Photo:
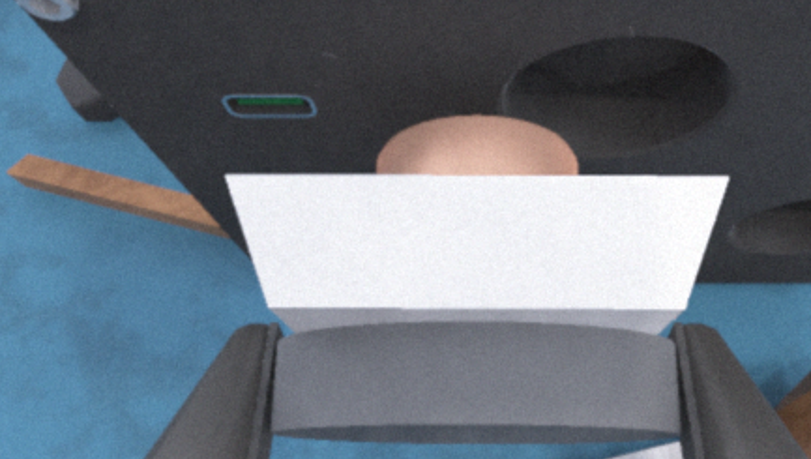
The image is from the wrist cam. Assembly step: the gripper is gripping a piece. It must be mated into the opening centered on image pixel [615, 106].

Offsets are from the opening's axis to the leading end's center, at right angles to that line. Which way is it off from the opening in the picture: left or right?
Left
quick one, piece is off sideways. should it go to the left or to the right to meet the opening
to the right
